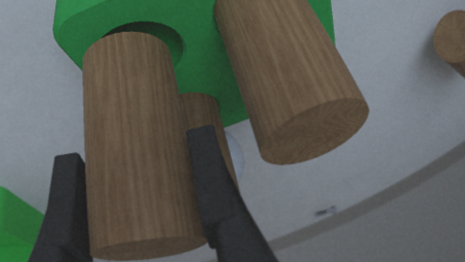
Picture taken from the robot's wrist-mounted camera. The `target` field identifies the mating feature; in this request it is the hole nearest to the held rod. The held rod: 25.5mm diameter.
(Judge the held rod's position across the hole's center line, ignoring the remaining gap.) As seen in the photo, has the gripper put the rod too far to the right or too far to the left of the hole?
It has put it too far to the left.
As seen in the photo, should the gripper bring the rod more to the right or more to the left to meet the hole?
It should bring it more to the right.
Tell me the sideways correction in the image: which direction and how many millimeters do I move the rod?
Right, 4 mm
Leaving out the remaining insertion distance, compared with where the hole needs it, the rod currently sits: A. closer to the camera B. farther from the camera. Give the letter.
A
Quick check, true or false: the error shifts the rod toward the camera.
True
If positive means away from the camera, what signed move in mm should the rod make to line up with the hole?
+1 mm
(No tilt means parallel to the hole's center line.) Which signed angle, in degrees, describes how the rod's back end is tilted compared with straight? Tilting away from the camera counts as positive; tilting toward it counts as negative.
+3°
